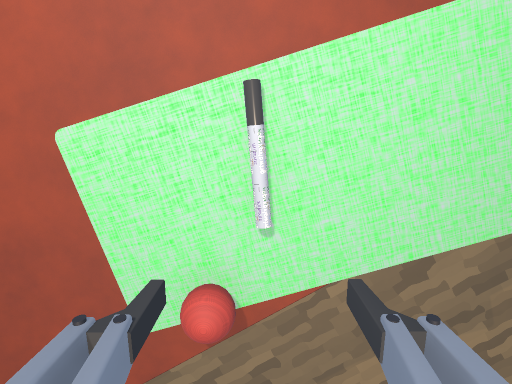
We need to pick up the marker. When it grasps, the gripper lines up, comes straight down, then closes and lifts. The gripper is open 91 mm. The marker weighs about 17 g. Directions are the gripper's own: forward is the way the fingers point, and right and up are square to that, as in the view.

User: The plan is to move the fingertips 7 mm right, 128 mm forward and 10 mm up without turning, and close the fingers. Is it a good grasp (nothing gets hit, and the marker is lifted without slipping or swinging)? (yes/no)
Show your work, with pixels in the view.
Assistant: Open fingertips: (215, 208) and (310, 207)
Their height above the table: 22 mm
Way in: clear.
Between the pads: nothing. They close 5 mm short of it.
Answer: no

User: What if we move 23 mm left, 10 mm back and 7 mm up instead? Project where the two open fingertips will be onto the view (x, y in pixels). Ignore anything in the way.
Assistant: (107, 289) and (305, 289)

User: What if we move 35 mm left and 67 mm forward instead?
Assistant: (147, 242) and (270, 242)

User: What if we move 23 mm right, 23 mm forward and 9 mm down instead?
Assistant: (217, 283) and (371, 283)

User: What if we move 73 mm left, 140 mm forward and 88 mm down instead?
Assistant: (145, 294) and (230, 294)

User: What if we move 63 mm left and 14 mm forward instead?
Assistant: (58, 278) and (223, 277)

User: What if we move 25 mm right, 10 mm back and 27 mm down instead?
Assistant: (213, 354) and (401, 353)

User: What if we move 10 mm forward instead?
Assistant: (171, 281) and (340, 281)
